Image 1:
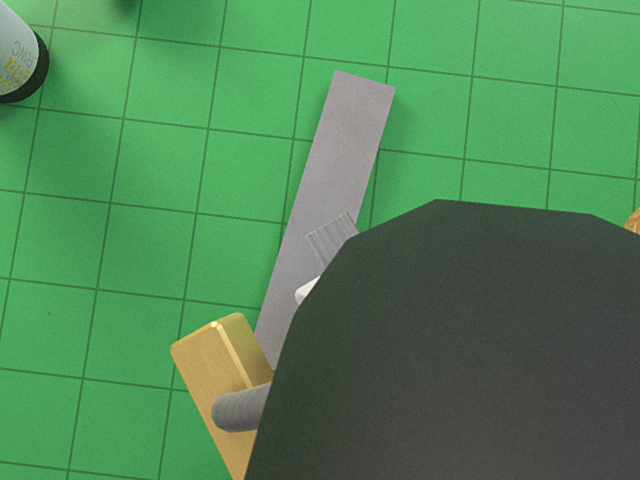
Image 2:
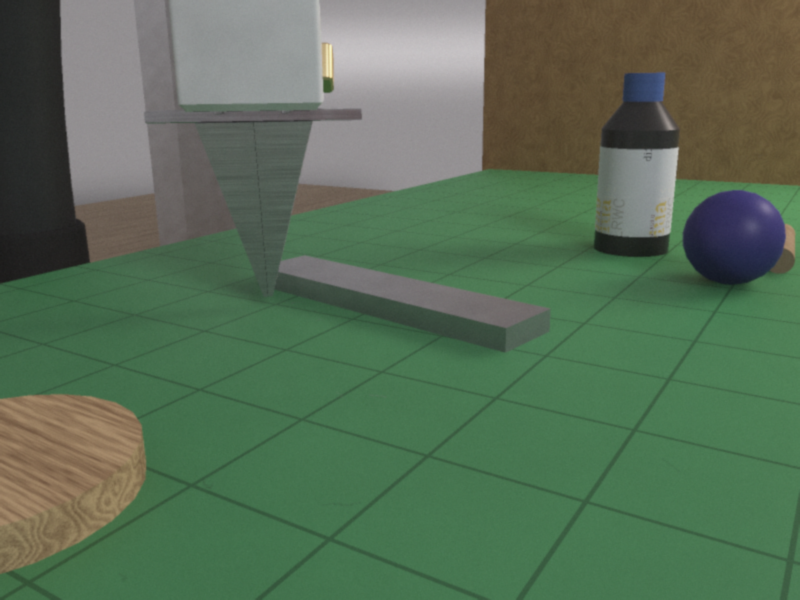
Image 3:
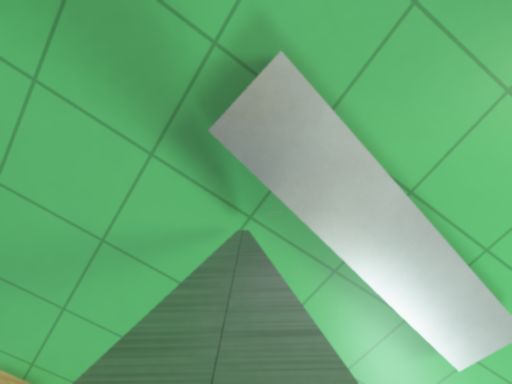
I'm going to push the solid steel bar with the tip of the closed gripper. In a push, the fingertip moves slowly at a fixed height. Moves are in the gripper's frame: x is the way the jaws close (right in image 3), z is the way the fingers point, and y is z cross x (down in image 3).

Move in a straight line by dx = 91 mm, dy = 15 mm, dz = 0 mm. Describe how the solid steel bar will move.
It slides along with almost no turn.

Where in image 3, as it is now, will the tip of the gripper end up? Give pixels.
[428, 253]

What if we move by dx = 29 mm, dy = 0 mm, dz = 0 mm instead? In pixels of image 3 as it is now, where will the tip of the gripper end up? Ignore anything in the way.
[303, 231]

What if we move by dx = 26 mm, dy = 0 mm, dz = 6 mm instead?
[295, 226]
